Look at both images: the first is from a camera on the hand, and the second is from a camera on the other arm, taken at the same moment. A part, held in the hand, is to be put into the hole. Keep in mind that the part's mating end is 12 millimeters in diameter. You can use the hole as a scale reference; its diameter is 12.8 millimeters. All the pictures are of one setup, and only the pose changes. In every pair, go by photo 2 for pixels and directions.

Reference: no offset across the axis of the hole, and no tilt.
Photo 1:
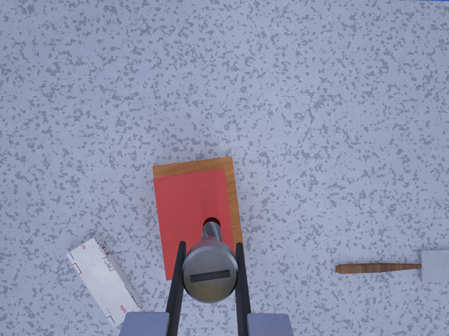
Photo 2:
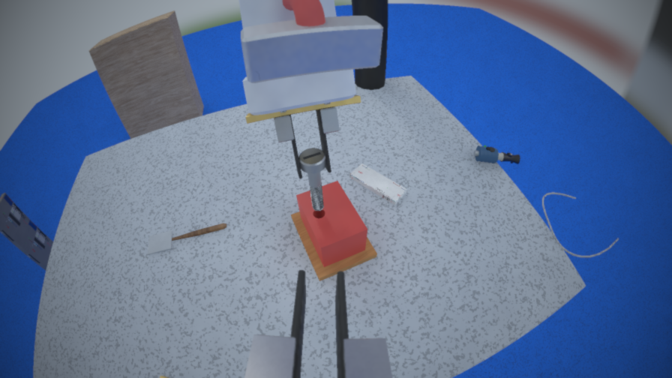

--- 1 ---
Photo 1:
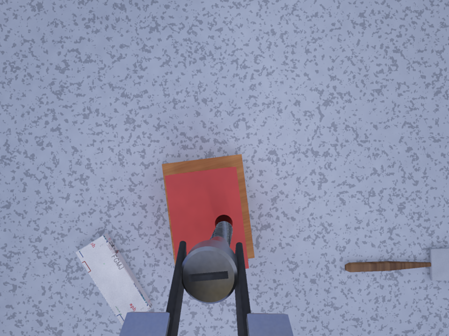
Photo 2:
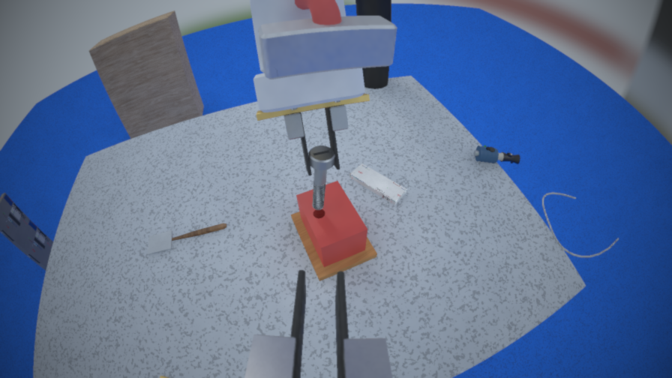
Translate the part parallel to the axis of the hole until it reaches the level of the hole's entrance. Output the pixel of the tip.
(318, 212)

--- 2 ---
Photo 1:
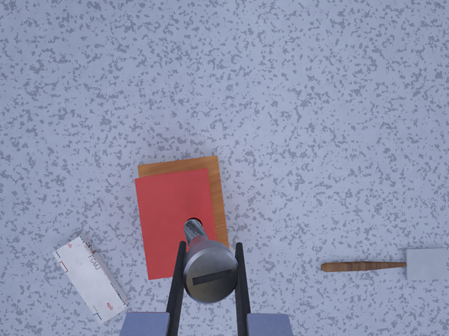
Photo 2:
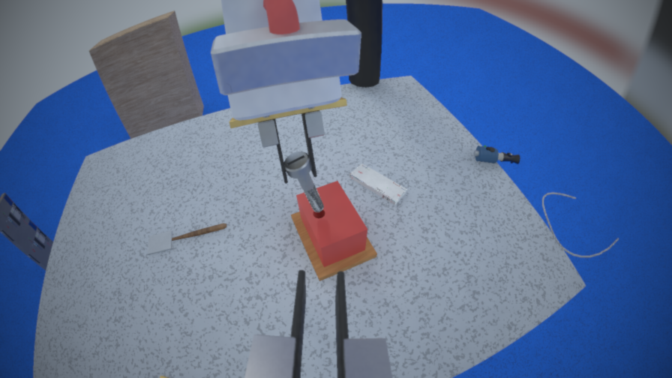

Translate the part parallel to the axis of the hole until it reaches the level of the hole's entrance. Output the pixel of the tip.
(319, 215)

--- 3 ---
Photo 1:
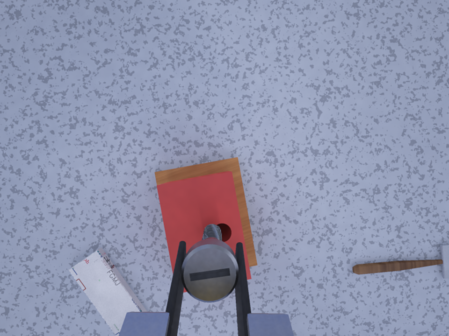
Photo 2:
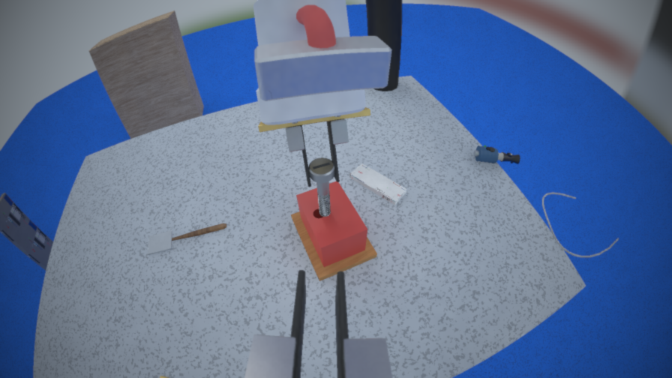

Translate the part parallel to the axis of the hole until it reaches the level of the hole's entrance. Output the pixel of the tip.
(325, 212)

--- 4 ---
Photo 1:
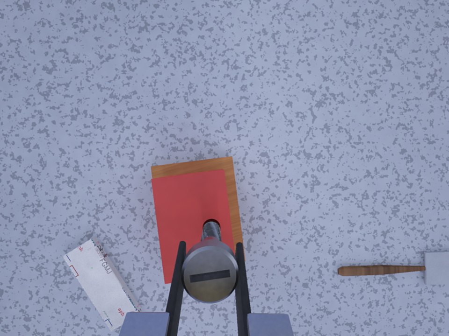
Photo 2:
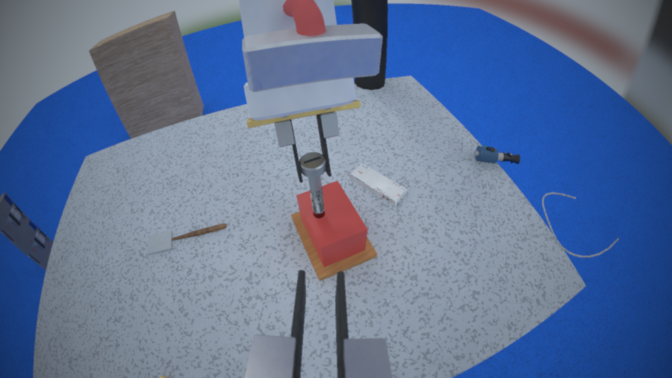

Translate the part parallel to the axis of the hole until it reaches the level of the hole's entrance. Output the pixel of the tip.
(319, 213)

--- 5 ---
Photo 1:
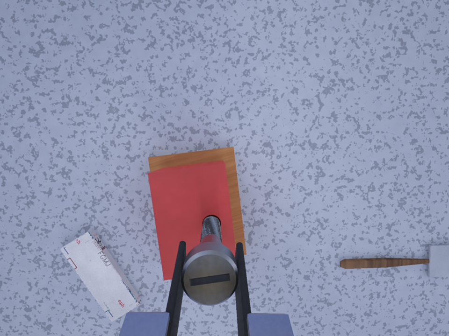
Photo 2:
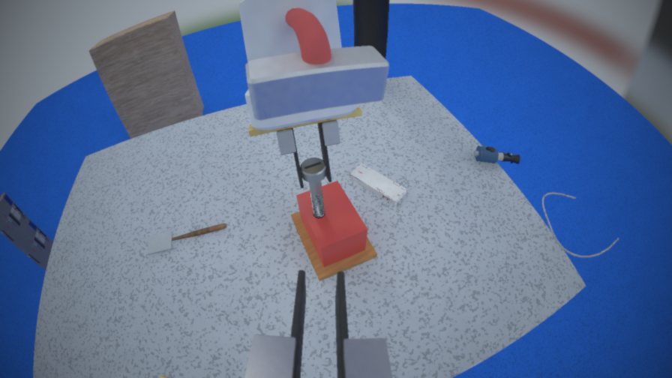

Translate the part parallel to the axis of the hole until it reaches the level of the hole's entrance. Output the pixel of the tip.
(319, 213)
